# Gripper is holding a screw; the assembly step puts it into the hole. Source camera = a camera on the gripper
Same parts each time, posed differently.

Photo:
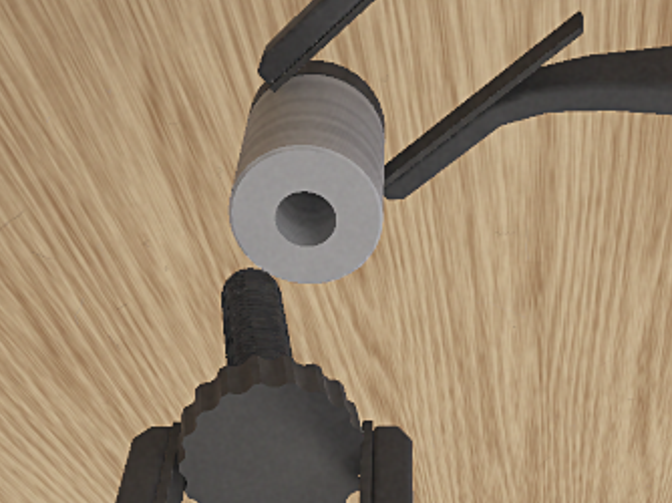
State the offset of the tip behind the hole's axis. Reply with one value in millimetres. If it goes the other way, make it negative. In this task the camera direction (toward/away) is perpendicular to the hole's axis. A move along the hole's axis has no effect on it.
-3
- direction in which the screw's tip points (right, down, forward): [-0.15, -0.59, 0.80]

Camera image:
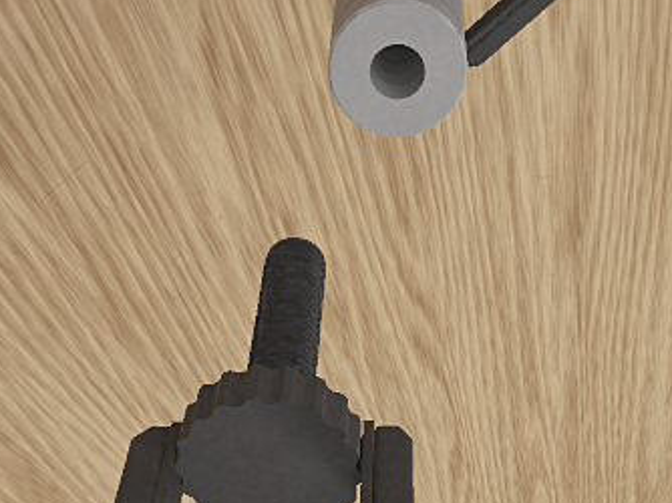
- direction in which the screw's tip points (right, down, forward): [0.02, -0.70, 0.72]

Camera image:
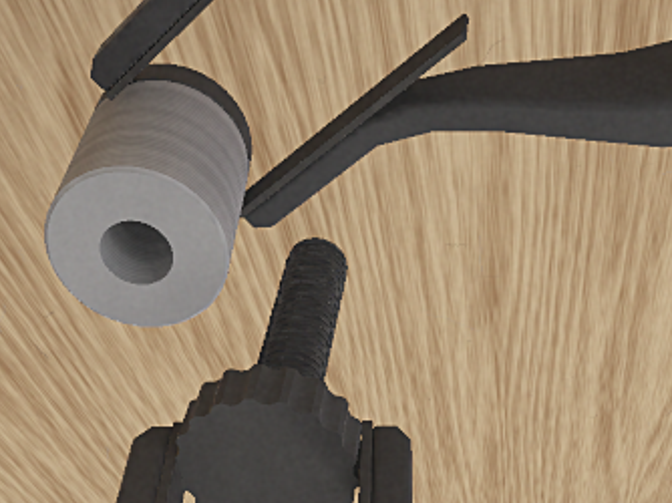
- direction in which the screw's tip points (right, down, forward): [0.09, -0.69, 0.71]

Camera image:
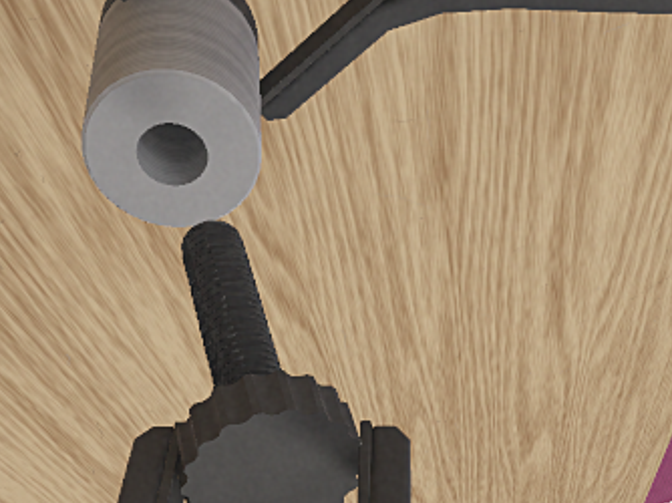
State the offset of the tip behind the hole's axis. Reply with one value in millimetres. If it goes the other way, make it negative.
1
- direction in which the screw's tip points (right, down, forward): [-0.26, -0.74, 0.62]

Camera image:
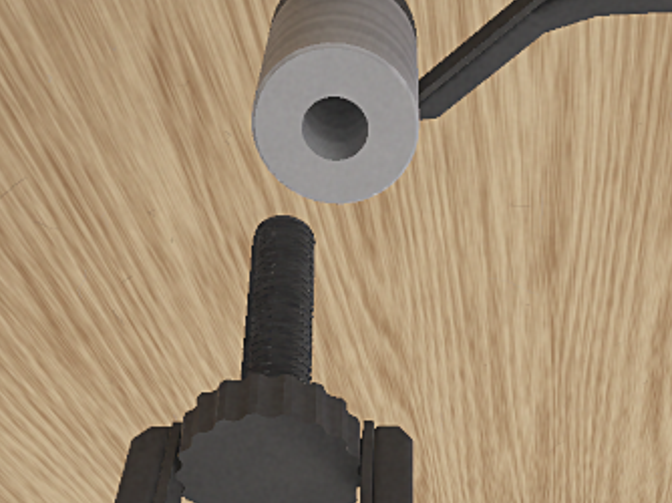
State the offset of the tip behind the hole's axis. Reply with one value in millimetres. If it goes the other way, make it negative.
2
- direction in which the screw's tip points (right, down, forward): [-0.02, -0.77, 0.64]

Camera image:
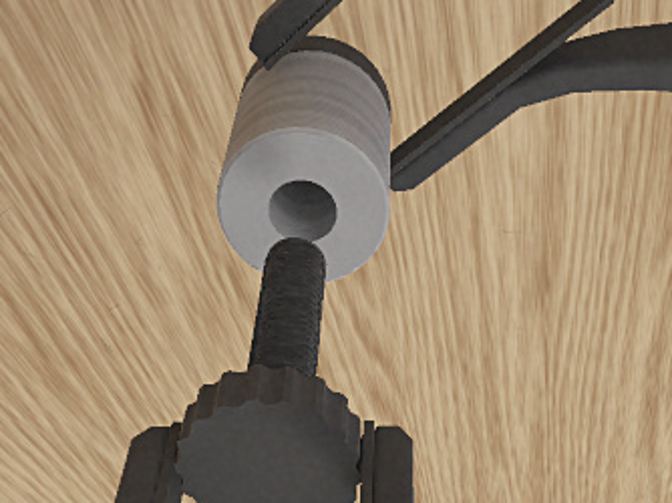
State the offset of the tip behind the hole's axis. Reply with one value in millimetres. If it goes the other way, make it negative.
0
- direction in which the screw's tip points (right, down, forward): [0.02, -0.70, 0.72]

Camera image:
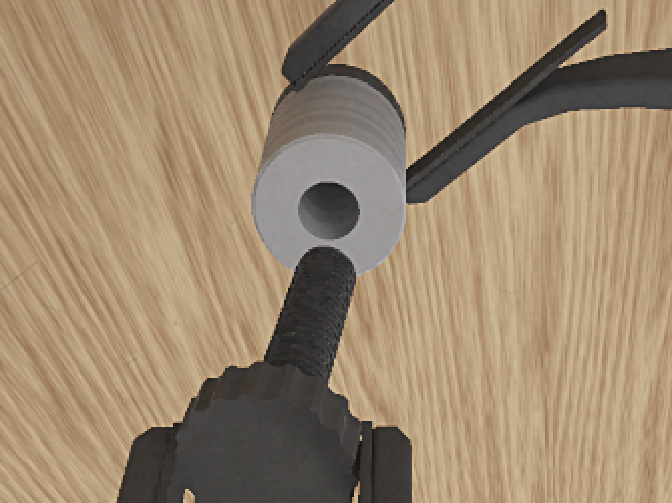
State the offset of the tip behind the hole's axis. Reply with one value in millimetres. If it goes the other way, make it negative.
-4
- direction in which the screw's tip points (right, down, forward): [0.12, -0.66, 0.74]

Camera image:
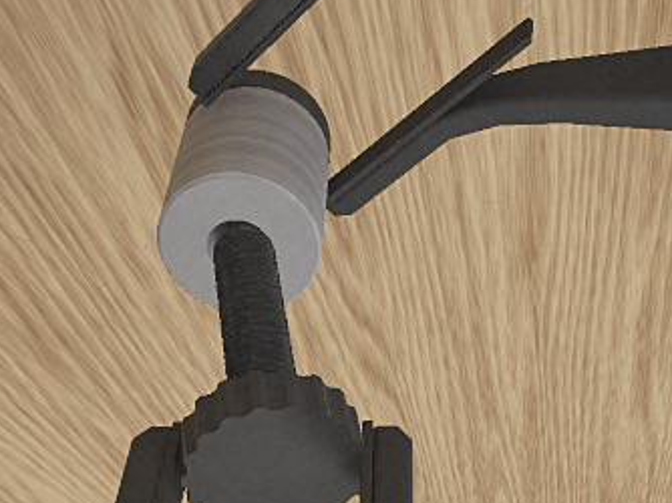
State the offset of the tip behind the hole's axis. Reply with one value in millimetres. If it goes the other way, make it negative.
-8
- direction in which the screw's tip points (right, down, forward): [-0.16, -0.73, 0.67]
